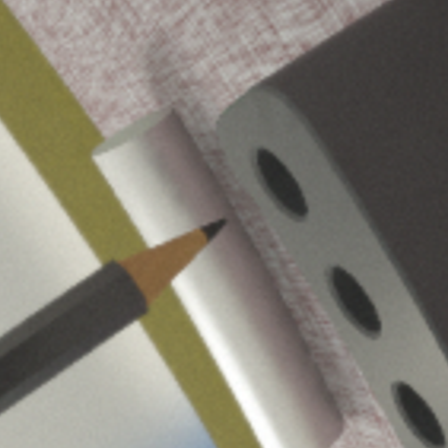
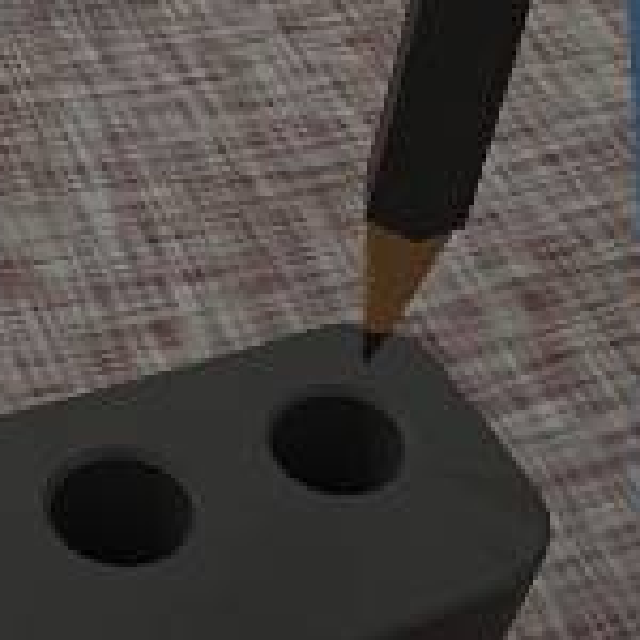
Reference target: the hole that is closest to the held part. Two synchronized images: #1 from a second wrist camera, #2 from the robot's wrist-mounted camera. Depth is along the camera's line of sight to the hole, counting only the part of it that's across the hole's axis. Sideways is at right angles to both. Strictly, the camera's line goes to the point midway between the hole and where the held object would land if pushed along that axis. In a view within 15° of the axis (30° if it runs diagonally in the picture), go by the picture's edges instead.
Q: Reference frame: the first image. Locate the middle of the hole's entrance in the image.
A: (278, 184)
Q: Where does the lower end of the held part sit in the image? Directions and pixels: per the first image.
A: (225, 220)
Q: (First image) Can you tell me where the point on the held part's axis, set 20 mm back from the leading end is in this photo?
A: (118, 294)
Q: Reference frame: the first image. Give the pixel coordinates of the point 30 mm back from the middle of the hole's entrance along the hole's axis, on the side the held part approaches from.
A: (120, 292)
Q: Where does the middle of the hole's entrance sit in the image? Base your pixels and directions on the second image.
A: (340, 438)
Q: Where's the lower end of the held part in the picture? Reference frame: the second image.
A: (366, 358)
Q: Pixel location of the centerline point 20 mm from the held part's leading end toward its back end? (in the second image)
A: (420, 181)
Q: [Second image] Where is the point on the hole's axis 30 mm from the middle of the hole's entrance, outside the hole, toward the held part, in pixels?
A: (419, 185)
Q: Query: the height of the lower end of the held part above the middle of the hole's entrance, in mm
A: 10.4
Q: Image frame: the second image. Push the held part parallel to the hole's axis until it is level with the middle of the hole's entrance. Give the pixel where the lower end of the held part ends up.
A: (340, 438)
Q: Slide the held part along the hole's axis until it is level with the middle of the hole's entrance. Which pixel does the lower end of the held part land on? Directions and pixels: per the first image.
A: (278, 184)
